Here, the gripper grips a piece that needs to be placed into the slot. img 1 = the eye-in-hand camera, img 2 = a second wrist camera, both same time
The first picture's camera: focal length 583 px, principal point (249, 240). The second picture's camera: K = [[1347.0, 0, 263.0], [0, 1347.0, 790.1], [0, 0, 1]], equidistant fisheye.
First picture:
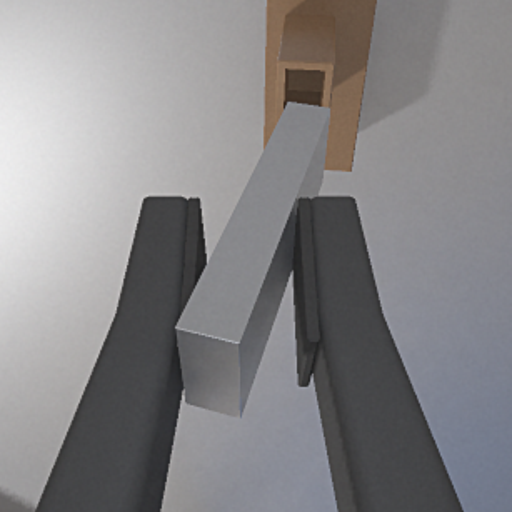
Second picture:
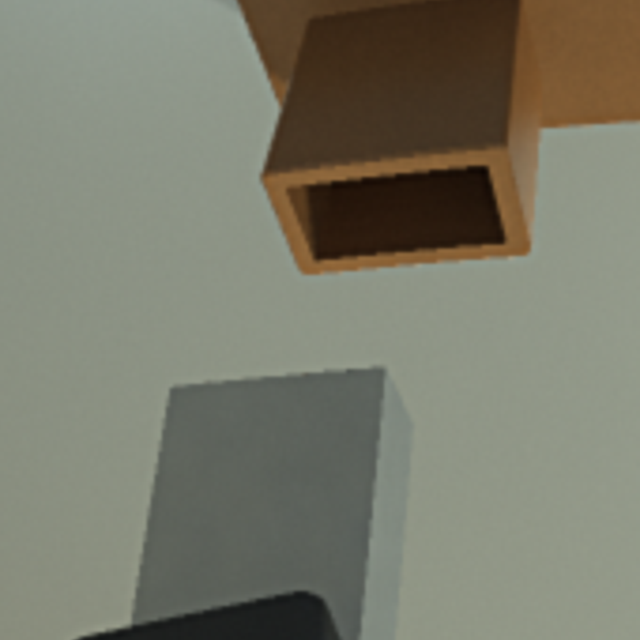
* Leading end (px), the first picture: (306, 143)
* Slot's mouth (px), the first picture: (303, 105)
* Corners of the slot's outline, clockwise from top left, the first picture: (285, 68), (325, 70), (319, 139), (282, 137)
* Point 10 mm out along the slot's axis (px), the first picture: (301, 125)
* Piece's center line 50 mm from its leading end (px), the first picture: (238, 308)
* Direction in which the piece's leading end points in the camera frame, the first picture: [0.29, -0.65, 0.70]
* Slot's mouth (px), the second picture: (396, 214)
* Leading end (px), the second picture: (292, 403)
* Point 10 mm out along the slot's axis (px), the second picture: (384, 281)
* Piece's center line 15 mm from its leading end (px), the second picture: (273, 559)
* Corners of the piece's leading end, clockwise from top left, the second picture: (170, 385), (386, 365), (413, 423), (209, 438)
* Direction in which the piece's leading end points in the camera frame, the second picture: [0.12, -0.96, 0.25]
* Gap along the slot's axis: 26 mm
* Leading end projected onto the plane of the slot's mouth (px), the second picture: (336, 209)
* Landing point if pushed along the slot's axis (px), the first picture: (310, 85)

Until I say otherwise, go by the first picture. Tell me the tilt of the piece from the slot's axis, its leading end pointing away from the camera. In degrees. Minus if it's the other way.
0

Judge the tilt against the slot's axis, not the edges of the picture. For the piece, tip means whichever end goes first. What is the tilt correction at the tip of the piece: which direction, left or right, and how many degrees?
Left, 11°

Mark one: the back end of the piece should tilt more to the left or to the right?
right

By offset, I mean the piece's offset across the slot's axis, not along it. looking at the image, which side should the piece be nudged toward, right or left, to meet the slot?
left

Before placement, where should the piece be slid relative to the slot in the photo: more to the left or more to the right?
It should be slid more to the left.

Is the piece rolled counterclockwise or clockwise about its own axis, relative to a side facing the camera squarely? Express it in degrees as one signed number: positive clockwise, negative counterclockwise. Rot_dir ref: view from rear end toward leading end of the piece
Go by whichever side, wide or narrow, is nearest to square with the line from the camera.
-15

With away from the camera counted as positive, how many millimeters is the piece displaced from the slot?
-6 mm

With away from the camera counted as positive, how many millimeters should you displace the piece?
6 mm

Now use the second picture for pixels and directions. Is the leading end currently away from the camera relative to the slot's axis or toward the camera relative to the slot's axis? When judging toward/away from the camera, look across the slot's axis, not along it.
Away

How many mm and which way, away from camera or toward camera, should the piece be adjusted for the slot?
1 mm toward the camera.

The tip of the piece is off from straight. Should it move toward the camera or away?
away

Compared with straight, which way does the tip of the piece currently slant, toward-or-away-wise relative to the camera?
Toward the camera
